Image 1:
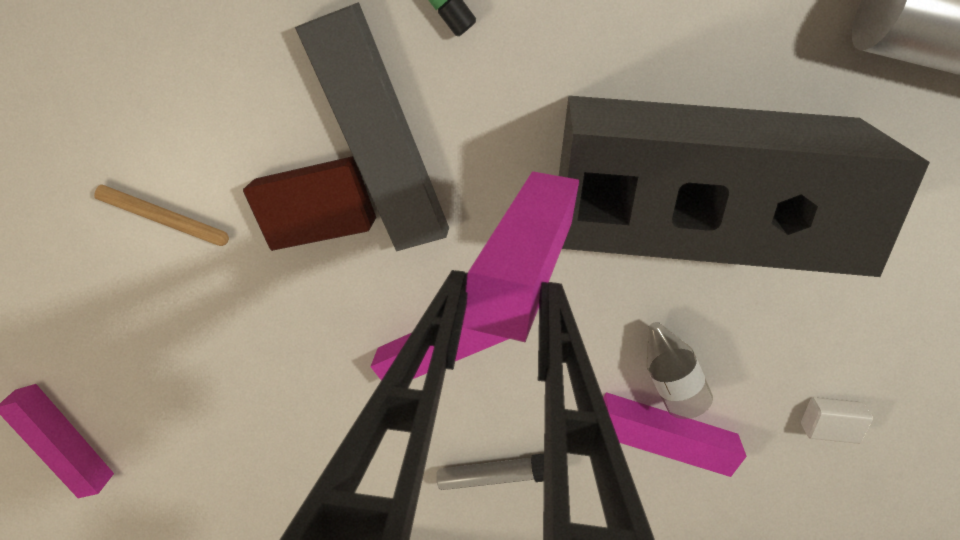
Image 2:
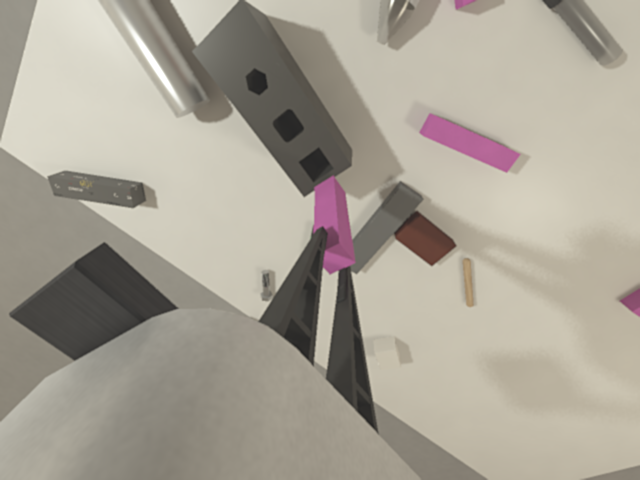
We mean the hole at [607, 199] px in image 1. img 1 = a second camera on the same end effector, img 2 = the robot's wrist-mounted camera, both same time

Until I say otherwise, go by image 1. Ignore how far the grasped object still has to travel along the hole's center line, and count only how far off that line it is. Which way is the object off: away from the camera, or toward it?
toward
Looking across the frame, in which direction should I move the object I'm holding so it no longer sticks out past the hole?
To the right.
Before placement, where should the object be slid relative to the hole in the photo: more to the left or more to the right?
It should be slid more to the right.
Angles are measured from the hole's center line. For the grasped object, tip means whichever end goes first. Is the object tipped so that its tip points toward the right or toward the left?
Its tip points toward the right.
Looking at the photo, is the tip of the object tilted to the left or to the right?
To the right.
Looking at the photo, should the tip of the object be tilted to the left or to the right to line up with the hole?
To the left.
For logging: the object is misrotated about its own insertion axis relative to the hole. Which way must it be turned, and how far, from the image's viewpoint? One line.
counterclockwise 2 degrees
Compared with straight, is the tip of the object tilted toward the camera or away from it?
The tip is tilted 3° away from the camera.
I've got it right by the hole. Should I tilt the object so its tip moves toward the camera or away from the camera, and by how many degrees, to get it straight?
Tip toward the camera, 3°
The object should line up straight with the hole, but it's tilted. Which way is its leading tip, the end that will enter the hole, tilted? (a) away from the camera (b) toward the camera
a
